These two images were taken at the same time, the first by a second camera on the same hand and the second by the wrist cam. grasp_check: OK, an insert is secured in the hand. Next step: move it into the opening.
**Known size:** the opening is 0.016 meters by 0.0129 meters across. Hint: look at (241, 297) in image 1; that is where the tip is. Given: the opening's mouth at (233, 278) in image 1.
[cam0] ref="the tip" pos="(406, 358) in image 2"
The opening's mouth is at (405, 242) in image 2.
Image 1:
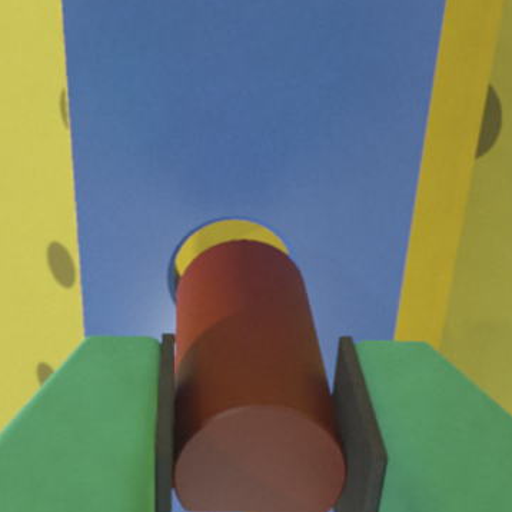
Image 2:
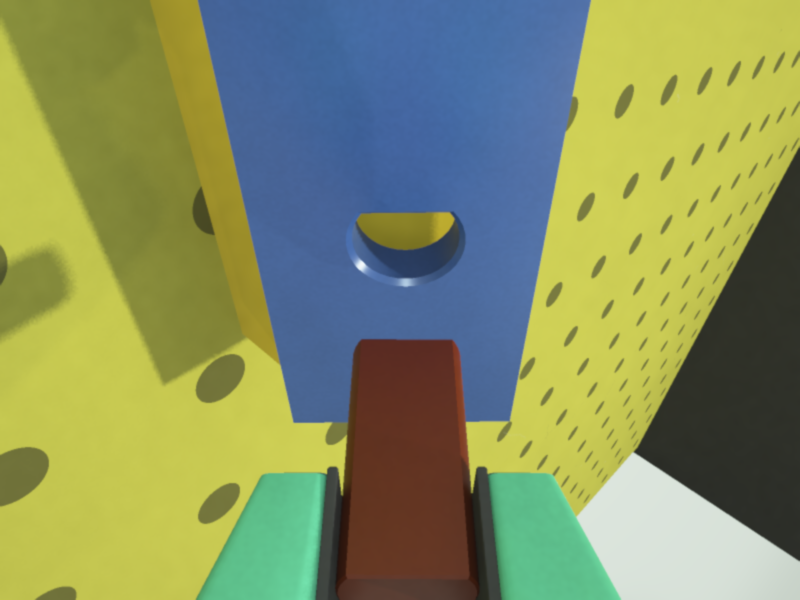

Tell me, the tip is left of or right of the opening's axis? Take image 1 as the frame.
Right
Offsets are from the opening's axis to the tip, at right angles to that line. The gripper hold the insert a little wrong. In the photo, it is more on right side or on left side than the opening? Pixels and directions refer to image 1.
Right side
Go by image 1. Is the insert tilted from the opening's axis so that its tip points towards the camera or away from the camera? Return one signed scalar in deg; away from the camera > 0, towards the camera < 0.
-1
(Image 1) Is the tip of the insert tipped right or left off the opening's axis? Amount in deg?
0 deg
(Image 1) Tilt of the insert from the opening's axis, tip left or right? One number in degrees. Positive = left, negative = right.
0
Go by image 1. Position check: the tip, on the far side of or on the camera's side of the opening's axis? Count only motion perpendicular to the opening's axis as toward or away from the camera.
Camera's side
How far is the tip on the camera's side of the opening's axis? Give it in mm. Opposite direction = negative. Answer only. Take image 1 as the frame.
6.2
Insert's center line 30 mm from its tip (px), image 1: (258, 469)
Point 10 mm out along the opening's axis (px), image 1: (236, 314)
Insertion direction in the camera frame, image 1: [0.01, -0.53, 0.85]
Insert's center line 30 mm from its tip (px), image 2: (407, 583)
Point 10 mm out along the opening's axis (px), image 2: (406, 289)
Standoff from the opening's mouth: 17.0 mm
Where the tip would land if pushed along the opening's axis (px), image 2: (405, 273)
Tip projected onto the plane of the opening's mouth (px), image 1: (235, 235)
